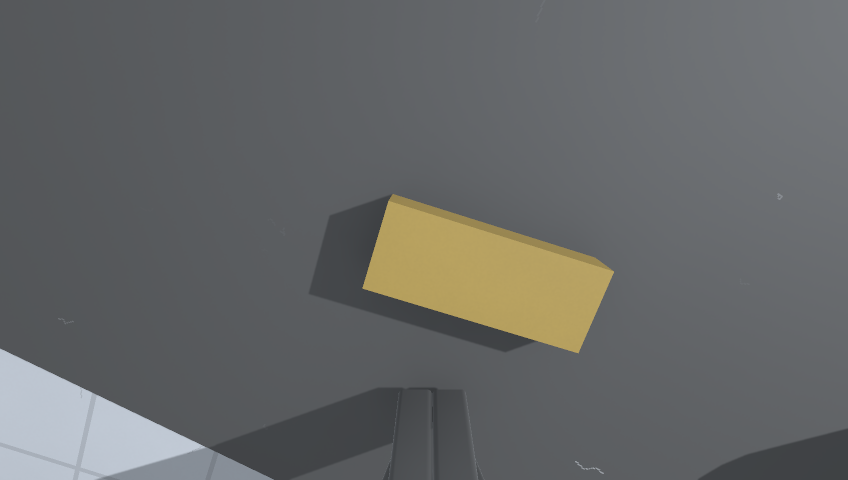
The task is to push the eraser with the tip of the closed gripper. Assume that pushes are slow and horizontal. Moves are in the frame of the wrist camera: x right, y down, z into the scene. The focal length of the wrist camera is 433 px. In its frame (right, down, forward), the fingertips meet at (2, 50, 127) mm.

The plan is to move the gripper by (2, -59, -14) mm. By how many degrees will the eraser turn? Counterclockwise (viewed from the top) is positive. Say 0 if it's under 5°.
-47
